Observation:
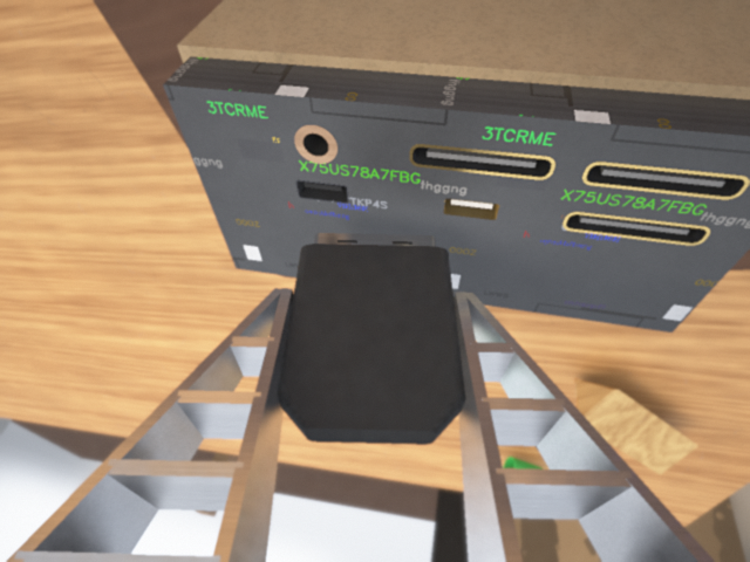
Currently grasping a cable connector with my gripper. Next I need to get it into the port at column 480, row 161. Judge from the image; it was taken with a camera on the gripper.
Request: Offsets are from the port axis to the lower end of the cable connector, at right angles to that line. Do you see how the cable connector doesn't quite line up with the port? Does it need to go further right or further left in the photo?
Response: It needs to go further right.
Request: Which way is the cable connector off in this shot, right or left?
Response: It's off to the left.
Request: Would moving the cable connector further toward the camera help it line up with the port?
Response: Yes
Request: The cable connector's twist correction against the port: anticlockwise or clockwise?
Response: The twist correction is anticlockwise.
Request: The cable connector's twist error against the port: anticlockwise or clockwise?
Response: The twist error is clockwise.
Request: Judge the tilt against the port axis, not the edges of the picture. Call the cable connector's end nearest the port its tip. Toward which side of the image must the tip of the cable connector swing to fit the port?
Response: Right
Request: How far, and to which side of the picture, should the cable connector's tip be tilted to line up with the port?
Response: 10° to the right
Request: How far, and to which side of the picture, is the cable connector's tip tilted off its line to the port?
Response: 10° to the left
